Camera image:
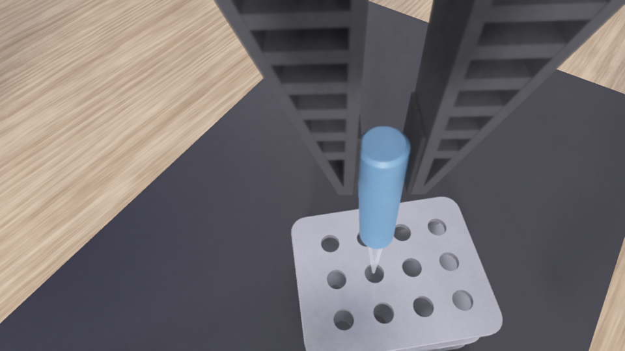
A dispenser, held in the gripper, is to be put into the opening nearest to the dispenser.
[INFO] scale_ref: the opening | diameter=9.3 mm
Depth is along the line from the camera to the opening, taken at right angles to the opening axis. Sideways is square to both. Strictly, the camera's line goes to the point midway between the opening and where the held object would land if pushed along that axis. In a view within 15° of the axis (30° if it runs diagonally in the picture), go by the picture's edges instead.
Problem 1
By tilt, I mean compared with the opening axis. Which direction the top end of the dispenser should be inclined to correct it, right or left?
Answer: It should be inclined to the right.

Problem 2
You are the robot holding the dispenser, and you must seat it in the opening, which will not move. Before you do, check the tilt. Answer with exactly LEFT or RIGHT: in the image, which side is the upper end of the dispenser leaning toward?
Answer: LEFT

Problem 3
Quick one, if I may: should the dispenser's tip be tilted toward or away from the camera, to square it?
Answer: Toward

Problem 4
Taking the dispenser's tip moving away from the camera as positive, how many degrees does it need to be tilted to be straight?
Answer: -2°
